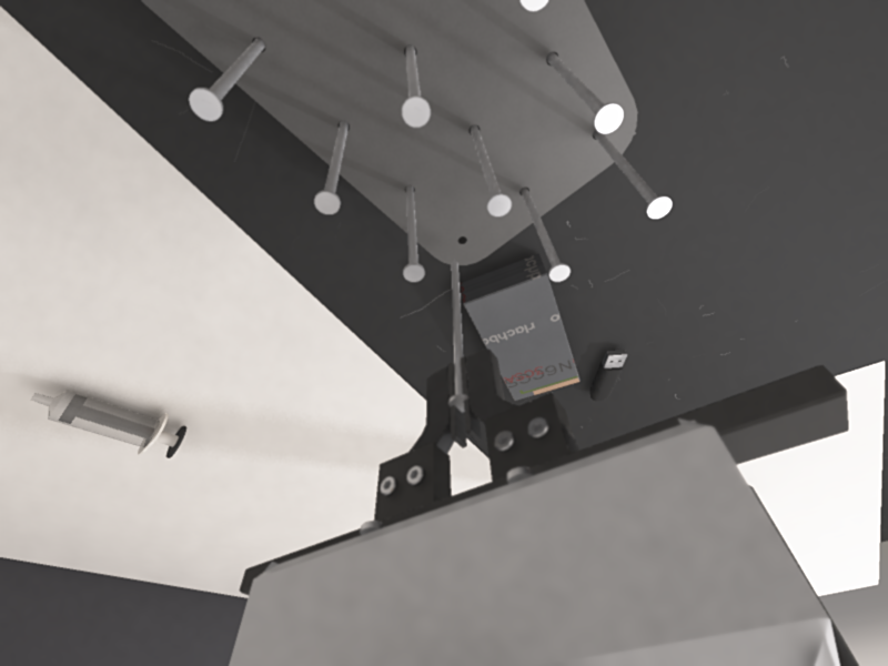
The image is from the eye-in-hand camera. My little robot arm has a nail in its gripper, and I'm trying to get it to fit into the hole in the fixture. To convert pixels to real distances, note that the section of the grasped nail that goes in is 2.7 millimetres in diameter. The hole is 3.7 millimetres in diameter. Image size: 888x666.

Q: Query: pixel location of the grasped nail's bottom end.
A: [454, 259]

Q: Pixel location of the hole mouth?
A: [462, 240]

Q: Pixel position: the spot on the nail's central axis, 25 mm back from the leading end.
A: [456, 295]

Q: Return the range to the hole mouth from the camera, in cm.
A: 17.5 cm

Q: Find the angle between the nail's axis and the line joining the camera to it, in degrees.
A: 30

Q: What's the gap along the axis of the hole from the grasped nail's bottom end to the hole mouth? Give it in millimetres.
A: 8 mm

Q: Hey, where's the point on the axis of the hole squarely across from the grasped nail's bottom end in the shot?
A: [464, 251]

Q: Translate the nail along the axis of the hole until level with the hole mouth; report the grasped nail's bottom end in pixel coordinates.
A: [452, 247]

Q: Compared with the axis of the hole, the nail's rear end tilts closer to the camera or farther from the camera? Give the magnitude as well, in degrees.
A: 7 degrees closer

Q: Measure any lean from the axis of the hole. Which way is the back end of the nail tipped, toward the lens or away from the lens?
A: Toward the lens

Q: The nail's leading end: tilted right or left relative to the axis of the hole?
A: Right

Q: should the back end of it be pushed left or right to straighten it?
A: right

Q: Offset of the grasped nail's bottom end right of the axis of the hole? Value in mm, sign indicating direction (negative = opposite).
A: -4

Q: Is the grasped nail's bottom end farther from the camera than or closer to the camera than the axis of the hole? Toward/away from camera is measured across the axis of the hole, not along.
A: Farther

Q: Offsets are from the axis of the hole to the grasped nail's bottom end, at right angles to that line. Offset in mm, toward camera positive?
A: -2 mm

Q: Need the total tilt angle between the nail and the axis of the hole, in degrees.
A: 7

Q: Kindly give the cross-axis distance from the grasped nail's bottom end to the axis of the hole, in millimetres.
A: 5
